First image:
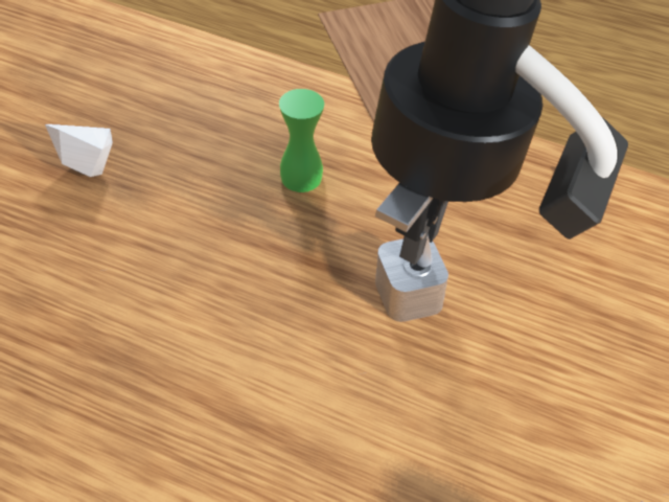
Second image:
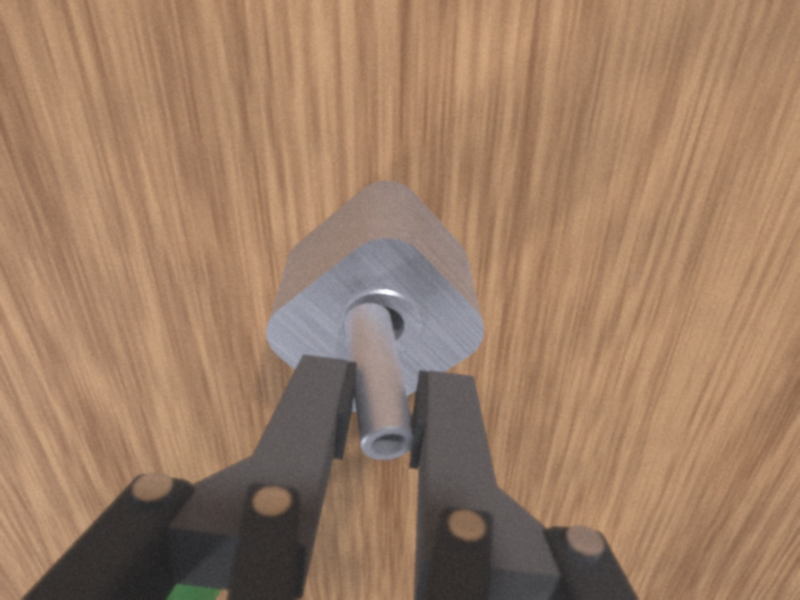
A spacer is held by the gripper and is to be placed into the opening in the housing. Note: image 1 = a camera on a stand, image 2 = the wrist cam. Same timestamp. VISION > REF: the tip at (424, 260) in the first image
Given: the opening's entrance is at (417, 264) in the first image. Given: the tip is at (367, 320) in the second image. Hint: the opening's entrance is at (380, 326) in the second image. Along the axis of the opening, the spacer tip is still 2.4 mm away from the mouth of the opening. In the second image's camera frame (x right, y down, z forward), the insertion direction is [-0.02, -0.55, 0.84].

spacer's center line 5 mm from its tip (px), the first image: (423, 256)
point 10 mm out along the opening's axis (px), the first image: (419, 254)
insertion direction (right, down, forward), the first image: [-0.03, 0.65, 0.76]
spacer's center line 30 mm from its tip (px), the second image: (388, 441)
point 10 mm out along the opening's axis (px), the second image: (380, 355)
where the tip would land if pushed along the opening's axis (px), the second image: (367, 313)
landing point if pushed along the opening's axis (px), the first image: (424, 263)
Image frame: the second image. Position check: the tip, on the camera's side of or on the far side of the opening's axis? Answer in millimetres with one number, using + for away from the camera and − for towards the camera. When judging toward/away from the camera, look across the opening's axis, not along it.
-3
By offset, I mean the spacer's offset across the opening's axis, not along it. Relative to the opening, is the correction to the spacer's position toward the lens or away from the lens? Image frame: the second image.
Away from the lens
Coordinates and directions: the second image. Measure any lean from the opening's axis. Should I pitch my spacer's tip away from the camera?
Yes.
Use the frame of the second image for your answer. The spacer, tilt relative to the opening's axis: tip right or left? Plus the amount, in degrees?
left, 8.7°
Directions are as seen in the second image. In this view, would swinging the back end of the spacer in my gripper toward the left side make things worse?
No
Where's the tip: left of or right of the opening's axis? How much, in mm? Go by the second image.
left, 3 mm
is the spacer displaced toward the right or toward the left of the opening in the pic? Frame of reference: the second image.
toward the left
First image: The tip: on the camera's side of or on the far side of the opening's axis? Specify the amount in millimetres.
far side, 2 mm
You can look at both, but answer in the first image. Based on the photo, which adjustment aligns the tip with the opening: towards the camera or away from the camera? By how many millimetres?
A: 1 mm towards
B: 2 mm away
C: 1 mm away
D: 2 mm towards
D
